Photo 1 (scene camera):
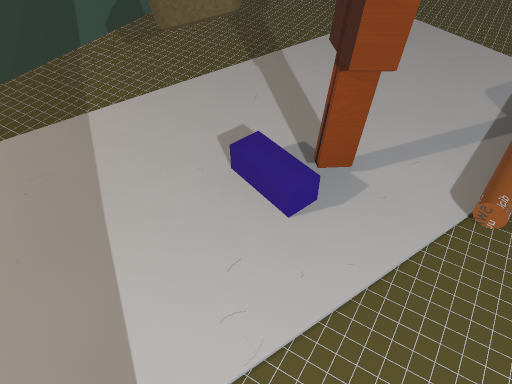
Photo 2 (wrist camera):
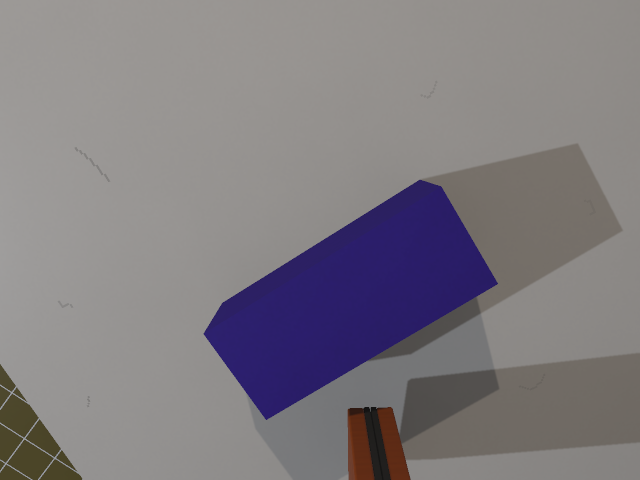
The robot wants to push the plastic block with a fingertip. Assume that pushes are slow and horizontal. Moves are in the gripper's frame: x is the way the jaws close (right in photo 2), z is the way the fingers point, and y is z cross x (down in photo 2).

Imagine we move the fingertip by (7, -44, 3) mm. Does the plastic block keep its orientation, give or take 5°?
No

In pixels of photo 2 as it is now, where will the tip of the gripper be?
(402, 257)

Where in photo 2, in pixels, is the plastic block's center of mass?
(346, 294)

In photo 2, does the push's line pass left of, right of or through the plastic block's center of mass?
Right of it
